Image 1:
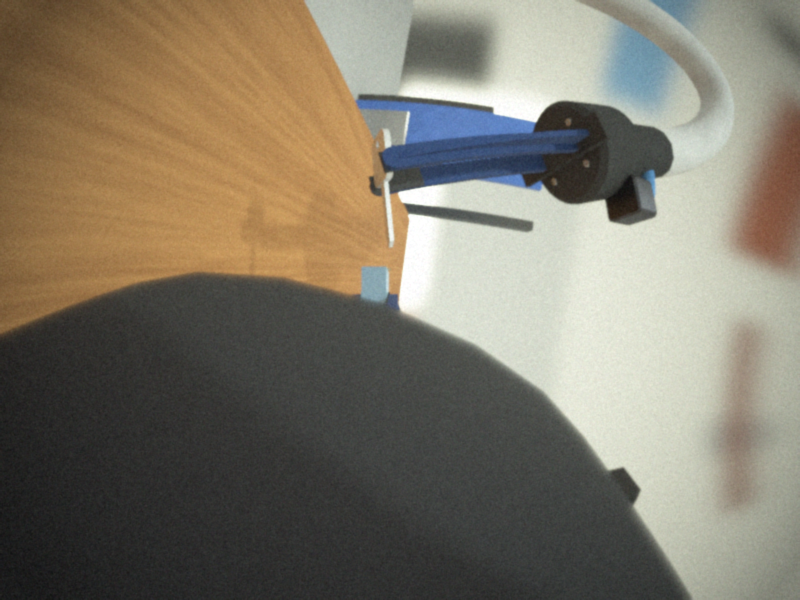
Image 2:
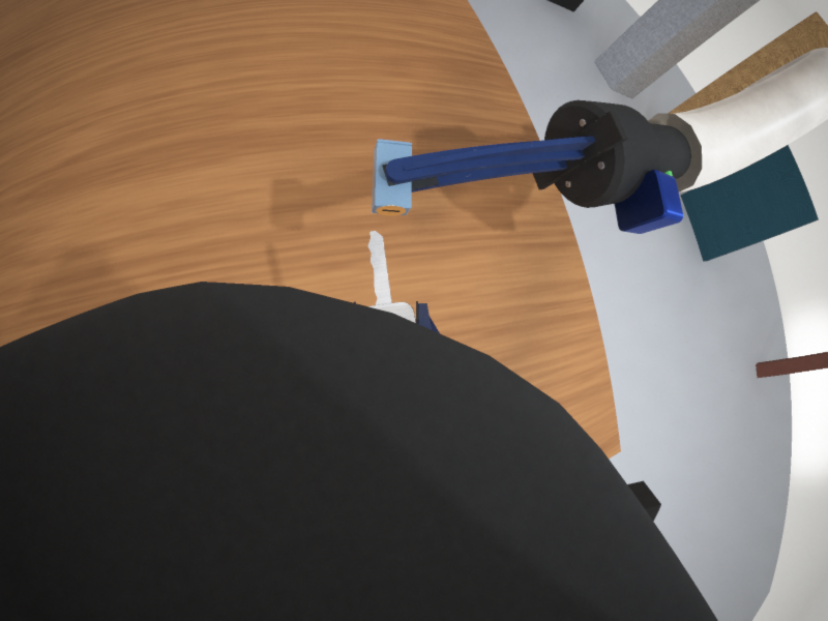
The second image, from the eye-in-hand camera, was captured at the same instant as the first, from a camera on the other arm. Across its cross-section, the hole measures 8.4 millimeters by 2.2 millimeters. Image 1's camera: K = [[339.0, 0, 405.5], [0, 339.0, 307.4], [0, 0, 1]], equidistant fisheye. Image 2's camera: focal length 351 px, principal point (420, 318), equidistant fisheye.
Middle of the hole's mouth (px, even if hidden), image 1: (375, 269)
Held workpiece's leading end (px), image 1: (390, 247)
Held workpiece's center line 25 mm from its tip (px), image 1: (385, 198)
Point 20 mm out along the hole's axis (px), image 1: (376, 227)
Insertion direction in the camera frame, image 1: [0.00, 1.00, -0.05]
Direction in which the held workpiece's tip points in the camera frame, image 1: [0.10, 0.99, 0.11]
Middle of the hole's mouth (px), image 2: (391, 210)
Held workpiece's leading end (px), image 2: (372, 231)
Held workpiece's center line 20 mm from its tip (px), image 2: (378, 275)
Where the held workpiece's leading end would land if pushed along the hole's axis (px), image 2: (373, 204)
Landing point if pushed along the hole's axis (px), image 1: (390, 272)
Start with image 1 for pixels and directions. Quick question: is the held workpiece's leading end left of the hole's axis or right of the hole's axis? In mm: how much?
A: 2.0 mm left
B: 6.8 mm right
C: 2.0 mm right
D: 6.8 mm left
B
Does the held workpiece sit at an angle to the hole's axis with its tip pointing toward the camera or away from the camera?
Away
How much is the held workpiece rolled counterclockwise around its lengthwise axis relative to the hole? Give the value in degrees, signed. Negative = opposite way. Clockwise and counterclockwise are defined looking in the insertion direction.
18
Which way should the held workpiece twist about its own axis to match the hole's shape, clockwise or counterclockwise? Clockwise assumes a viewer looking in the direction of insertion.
Clockwise
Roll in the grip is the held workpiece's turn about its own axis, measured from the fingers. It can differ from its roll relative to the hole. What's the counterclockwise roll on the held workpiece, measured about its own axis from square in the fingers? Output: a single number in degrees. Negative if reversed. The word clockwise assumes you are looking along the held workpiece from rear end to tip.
2
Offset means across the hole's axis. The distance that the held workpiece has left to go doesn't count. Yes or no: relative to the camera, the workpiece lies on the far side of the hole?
Yes
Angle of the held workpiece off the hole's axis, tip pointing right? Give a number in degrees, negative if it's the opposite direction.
6
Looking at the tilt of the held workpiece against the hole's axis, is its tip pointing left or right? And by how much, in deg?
Right, 6°
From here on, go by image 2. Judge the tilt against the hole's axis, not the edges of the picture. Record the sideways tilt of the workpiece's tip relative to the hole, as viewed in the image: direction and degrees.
Left, 8°
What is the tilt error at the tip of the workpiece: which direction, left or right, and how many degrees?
Left, 8°
